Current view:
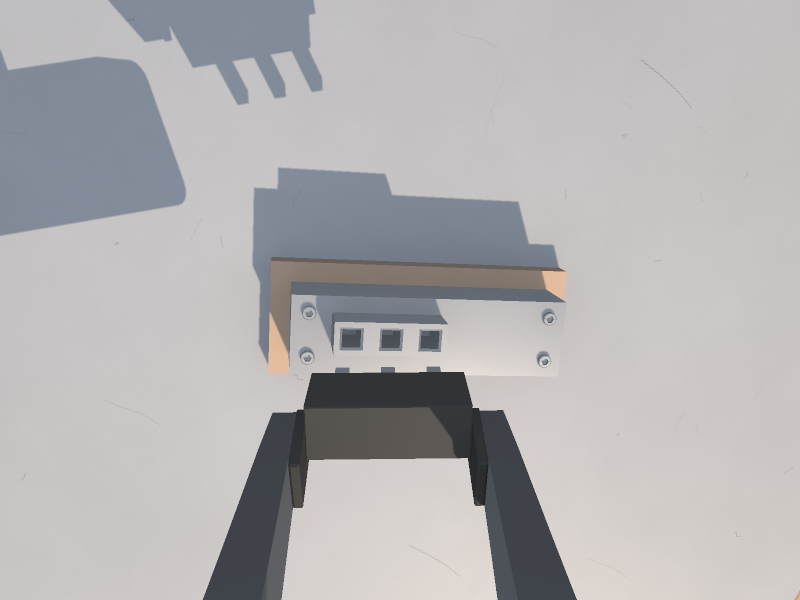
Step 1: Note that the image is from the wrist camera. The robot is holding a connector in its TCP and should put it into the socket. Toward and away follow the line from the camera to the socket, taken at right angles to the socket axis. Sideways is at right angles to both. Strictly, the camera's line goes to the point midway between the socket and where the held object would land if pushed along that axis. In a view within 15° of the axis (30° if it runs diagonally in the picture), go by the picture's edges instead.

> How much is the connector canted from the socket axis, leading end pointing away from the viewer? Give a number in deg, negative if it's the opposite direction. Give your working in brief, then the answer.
Leading end at (387,373)
30 mm back along its center line: (388,425)
If it were straight, that would be at (406,418)
The difference has a component of 0.0 px away from the viewer
At about 4.06 px/mm, that's 0.0 / 4.06 = 0.0 mm
Its rear end leans asin(0.0 / 30) = 0° that way
Final answer: 0

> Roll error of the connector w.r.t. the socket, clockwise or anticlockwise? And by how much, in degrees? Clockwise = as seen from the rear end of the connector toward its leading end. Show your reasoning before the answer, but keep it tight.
Across its leading end, its midline runs from (335,373) to (439,372)
Matched to the socket, that would run from (335,370) to (439,376)
So it's rolled about 4° anticlockwise
Final answer: 4° anticlockwise

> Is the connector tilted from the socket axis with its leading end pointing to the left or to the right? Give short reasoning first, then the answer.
Leading end at (387,373)
30 mm back along its center line: (388,425)
If it were straight, that would be at (406,418)
The difference has a component of 19.7 px to the left
At about 4.44 px/mm, that's 19.7 / 4.44 = 4.4 mm
Its rear end leans asin(4.4 / 30) = 8° that way, so its leading end points to the right
Final answer: Right

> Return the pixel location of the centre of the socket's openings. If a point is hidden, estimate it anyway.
(391,339)

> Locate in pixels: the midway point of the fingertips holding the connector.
(388,429)

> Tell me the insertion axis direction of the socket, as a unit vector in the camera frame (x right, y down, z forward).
[-0.15, -0.24, 0.96]

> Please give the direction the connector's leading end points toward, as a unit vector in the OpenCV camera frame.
[-0.02, -0.30, 0.95]

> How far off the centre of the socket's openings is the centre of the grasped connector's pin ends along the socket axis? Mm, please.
26.1 mm

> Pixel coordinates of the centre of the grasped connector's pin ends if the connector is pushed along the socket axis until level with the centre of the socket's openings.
(375,344)
